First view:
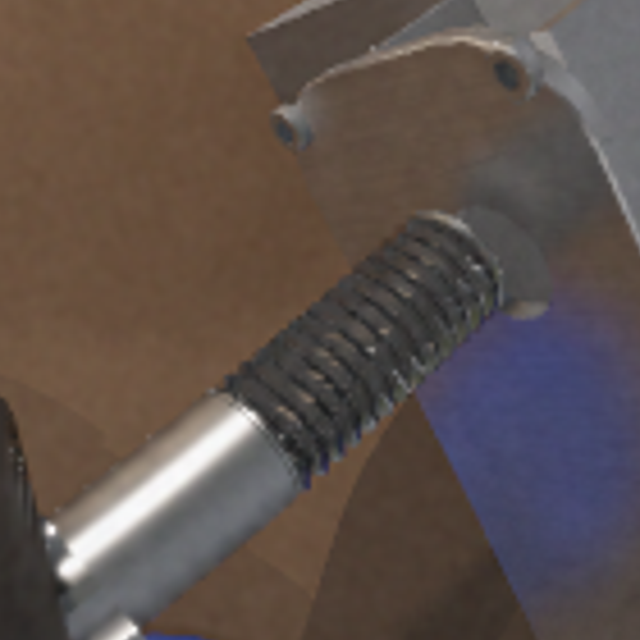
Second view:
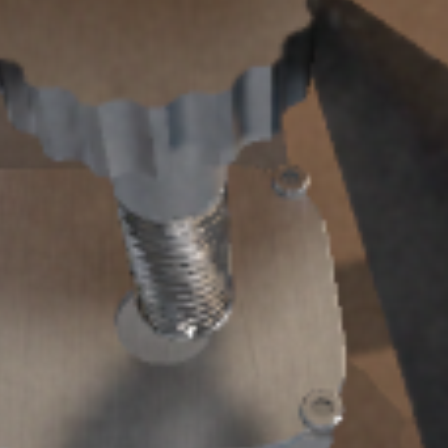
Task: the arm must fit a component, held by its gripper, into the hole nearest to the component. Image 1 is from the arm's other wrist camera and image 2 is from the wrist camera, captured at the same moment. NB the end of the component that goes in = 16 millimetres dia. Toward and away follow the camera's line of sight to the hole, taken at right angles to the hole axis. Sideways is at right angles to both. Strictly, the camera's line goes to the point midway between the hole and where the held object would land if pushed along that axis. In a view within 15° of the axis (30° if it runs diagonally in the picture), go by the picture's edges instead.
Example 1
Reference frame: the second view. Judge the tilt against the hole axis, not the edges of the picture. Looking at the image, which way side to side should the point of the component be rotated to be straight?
Left

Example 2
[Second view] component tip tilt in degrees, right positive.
4
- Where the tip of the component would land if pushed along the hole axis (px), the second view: x=185, y=312

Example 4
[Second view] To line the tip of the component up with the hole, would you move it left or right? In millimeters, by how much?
3.4 mm left

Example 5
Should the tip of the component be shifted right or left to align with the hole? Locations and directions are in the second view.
Left
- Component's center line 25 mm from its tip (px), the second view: x=174, y=215
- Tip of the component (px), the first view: x=458, y=259
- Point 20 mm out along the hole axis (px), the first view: x=389, y=360

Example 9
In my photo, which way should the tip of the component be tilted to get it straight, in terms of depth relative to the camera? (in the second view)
Away from the camera

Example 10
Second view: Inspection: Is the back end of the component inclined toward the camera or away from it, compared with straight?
The back end is inclined 2° away from the camera.

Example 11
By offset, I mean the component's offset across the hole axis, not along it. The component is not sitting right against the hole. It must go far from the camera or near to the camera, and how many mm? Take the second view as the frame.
Near to the camera, by 1.5 mm.

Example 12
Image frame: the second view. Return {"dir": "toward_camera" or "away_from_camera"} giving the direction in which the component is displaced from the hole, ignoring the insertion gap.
{"dir": "away_from_camera"}
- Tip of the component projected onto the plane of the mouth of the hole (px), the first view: x=480, y=240
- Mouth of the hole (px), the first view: x=499, y=263
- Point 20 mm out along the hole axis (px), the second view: x=162, y=261
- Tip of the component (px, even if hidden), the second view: x=185, y=301
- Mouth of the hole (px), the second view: x=164, y=320
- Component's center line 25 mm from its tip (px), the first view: x=313, y=392
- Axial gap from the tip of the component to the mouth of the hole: 4.2 mm

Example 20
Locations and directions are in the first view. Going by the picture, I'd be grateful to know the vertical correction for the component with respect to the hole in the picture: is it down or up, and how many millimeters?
Down, 3.7 mm

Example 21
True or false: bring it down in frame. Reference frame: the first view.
True

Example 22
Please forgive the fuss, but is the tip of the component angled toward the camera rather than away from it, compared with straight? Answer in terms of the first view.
Yes
